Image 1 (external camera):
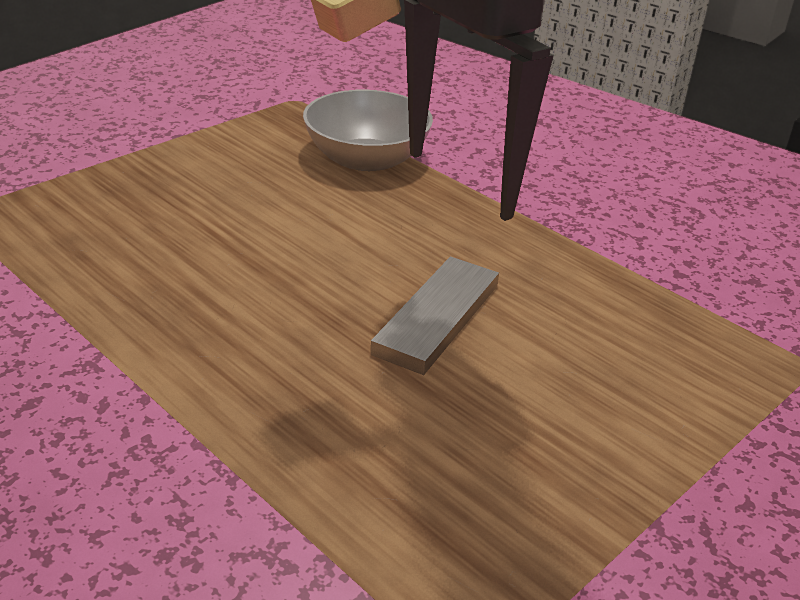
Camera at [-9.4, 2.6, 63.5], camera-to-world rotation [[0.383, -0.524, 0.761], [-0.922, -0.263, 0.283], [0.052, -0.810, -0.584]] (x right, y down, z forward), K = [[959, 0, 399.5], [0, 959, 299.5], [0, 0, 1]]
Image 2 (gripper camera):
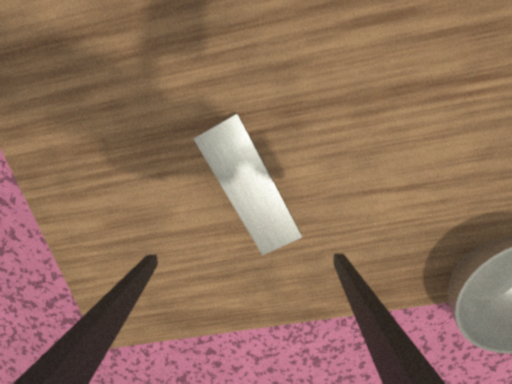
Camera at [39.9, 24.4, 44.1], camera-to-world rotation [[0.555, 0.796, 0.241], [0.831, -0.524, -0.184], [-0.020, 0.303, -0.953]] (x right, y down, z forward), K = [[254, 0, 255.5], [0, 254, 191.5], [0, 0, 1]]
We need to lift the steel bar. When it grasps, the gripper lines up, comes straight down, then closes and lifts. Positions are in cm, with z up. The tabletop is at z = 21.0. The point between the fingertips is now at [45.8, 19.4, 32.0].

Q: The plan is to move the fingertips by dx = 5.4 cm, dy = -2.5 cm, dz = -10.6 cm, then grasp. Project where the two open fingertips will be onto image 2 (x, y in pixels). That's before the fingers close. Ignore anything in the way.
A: [214, 252] and [309, 251]

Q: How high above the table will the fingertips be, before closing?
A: 0.4 cm

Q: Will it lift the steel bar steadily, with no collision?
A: No
